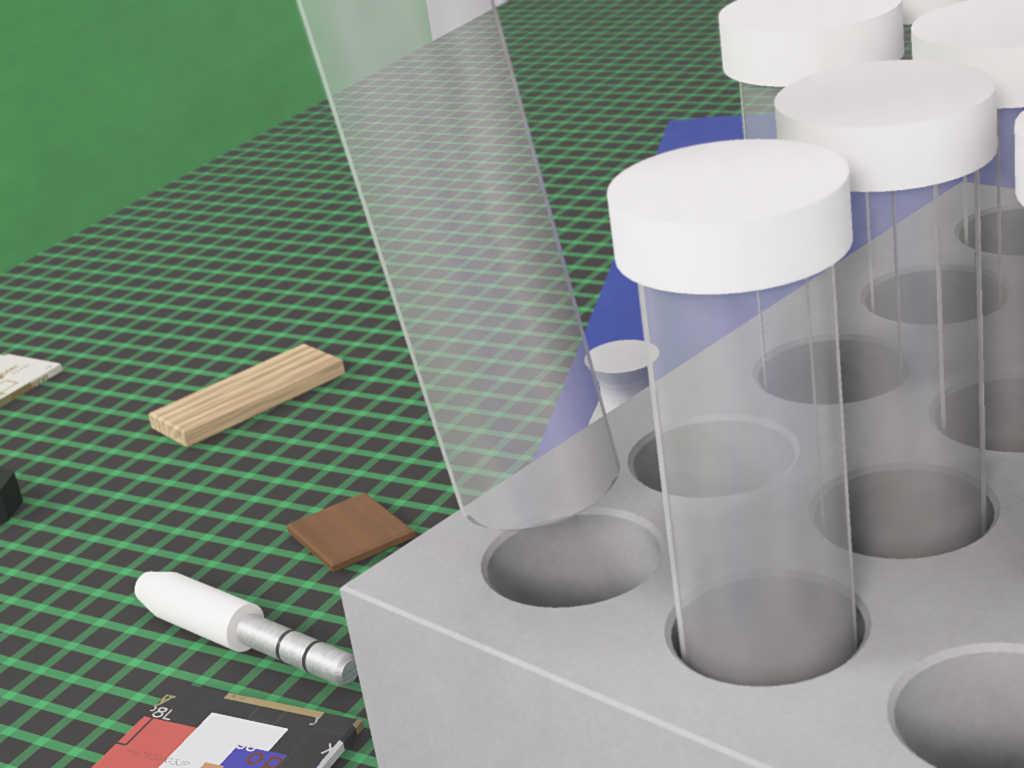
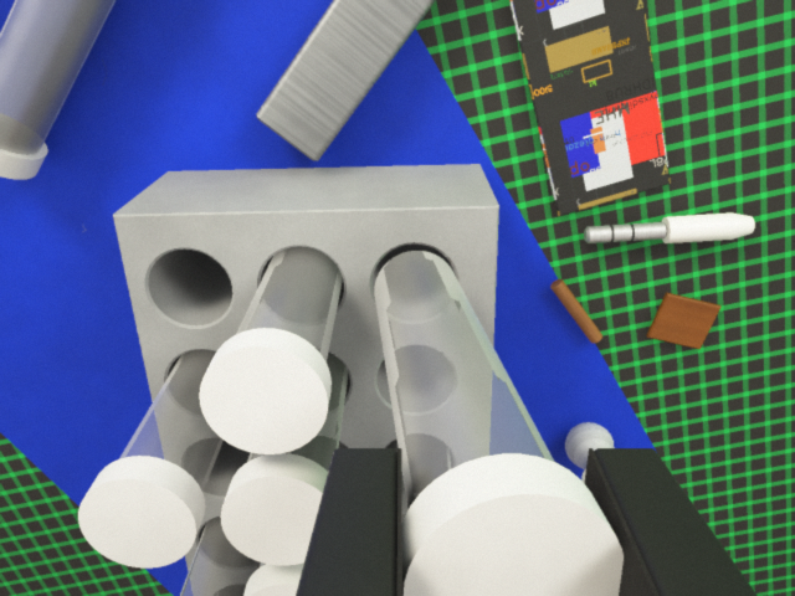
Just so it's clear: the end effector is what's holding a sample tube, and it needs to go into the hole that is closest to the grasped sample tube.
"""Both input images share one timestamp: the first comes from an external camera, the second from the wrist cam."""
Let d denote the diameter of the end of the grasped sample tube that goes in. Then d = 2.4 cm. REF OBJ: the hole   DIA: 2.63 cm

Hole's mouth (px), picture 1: [572, 554]
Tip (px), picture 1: [540, 489]
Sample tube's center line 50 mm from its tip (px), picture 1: [446, 169]
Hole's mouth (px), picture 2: [414, 284]
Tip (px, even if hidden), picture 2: [415, 289]
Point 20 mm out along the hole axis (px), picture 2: [415, 312]
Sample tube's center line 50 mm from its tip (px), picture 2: [440, 364]
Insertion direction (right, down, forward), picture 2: [0.00, -0.42, 0.91]
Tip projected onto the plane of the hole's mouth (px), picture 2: [414, 271]
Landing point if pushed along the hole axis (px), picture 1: [553, 568]
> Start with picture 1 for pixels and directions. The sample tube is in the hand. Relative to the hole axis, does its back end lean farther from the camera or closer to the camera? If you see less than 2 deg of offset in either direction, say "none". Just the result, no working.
none
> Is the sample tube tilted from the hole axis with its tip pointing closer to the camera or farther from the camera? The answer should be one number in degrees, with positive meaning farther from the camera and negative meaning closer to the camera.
0
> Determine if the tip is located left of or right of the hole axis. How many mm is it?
Left, 3 mm
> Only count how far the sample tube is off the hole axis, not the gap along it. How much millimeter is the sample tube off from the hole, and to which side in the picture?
3 mm to the left
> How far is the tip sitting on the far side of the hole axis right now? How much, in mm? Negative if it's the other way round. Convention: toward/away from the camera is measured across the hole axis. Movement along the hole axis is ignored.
-3
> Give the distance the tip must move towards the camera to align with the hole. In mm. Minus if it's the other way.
-3
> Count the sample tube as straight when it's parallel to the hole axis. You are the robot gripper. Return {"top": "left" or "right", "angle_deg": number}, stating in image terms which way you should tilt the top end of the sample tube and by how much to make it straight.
{"top": "right", "angle_deg": 7}
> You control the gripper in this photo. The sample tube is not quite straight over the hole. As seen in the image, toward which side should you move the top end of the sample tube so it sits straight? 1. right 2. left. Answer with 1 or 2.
1
